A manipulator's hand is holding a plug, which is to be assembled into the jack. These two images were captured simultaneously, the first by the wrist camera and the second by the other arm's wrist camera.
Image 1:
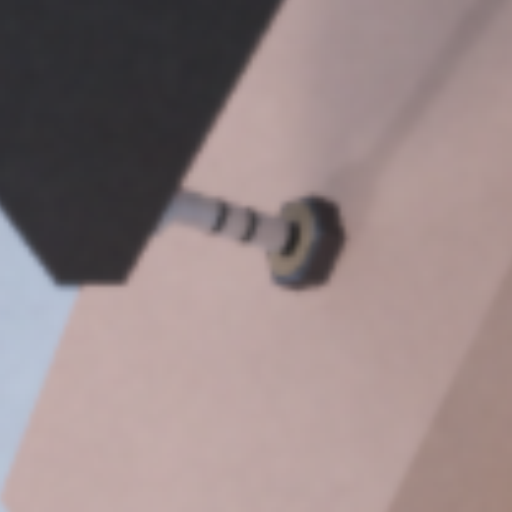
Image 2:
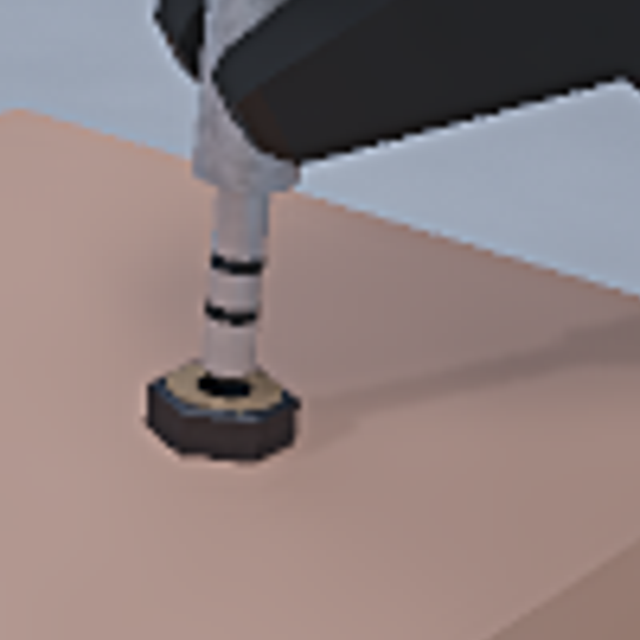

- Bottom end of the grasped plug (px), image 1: (282, 236)
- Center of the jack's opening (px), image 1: (289, 239)
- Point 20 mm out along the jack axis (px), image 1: (116, 186)
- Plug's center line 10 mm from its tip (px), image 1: (198, 211)
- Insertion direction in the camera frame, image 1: [0.86, 0.17, 0.49]
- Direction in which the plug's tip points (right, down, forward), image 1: [0.86, 0.16, 0.49]
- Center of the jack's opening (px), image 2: (224, 387)
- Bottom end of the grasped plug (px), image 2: (226, 373)
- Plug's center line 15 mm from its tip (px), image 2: (247, 160)
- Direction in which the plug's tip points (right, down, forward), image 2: [-0.03, 0.95, 0.31]
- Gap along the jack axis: 1 mm
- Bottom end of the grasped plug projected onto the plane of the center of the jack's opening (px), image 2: (225, 387)
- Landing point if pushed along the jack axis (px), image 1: (290, 238)
